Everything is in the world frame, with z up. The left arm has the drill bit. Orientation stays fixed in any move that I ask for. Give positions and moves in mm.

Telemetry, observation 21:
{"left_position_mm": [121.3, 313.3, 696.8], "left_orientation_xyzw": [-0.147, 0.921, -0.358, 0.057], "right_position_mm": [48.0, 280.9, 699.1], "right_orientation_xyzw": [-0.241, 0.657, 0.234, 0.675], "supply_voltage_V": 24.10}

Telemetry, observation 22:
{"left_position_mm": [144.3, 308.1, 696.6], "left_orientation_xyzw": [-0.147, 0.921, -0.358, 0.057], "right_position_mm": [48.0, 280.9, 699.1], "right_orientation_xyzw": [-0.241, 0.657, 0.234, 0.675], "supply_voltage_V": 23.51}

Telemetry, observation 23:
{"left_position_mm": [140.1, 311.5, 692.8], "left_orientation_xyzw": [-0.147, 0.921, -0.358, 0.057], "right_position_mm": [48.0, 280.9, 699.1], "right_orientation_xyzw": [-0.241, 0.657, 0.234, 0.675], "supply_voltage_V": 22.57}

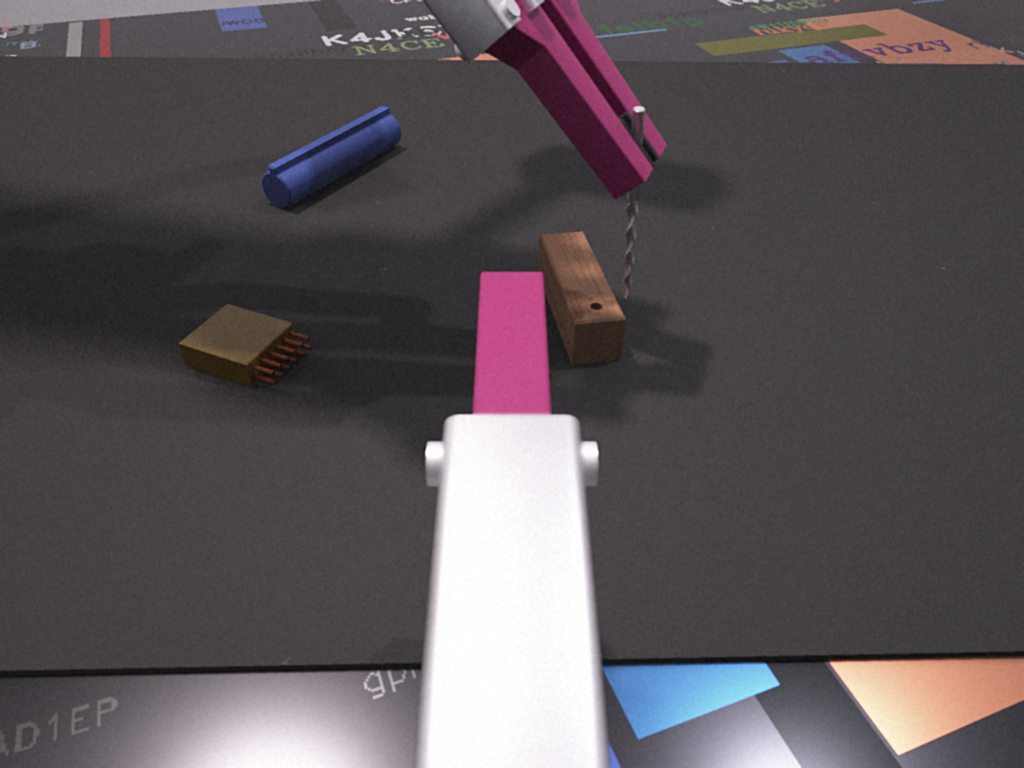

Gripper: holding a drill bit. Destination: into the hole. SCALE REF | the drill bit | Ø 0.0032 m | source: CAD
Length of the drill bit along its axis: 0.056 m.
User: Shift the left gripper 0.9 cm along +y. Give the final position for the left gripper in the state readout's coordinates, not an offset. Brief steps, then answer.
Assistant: Now at [140.1, 311.5, 692.8]
Move by [0.0, 9.0, 0.0]
x: 140.1 + 0.0 = 140.1
y: 311.5 + 9.0 = 320.5
z: 692.8 + 0.0 = 692.8
Answer: [140.1, 320.5, 692.8]
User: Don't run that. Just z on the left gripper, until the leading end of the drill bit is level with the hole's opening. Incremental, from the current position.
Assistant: [0.0, 0.0, -1.4]
